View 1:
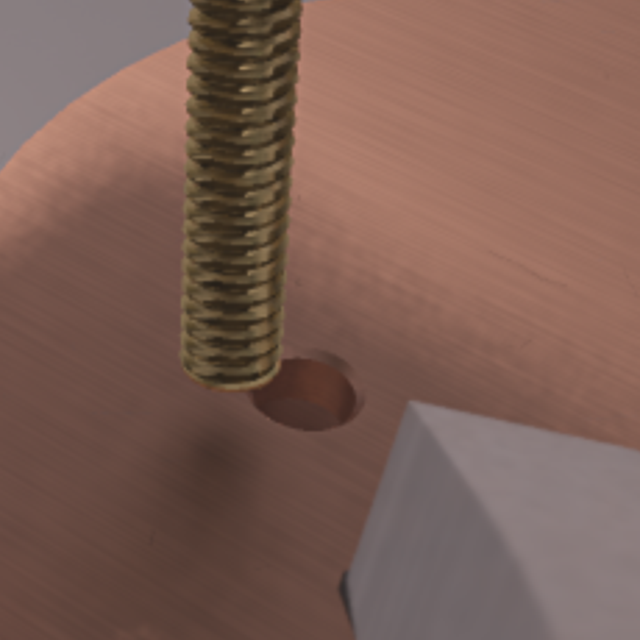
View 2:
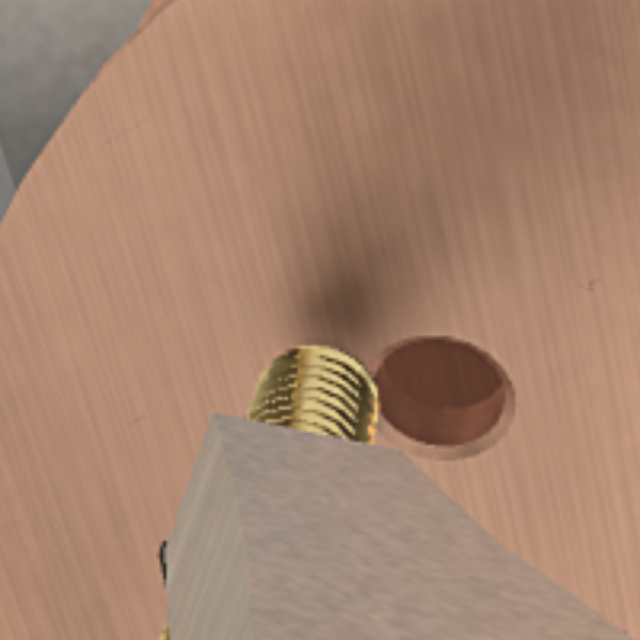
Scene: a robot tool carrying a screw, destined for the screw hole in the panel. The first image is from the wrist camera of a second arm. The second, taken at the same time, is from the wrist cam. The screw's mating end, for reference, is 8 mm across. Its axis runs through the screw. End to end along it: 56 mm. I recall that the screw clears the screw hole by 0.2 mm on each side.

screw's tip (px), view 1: [230, 366]
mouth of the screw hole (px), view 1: [305, 387]
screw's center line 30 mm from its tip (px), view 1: [245, 4]
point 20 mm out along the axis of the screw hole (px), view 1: [346, 192]
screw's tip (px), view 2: [318, 397]
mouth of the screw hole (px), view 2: [437, 399]
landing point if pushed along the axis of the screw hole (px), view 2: [329, 360]
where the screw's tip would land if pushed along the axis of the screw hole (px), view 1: [223, 409]

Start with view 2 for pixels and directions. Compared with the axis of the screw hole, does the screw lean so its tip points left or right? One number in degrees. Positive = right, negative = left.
-1

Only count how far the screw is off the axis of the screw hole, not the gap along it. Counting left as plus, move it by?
-7.4 mm

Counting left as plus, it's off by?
7.4 mm

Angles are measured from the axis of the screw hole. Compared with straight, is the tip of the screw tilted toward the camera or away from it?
The tip is tilted 10° away from the camera.

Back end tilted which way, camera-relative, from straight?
Toward the camera.

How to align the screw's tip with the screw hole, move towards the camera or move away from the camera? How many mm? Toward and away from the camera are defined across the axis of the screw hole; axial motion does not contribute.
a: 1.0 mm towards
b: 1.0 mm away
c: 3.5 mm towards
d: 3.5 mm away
b

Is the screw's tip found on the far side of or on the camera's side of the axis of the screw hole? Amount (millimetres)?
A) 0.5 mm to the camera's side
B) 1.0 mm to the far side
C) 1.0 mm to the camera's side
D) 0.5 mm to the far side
C
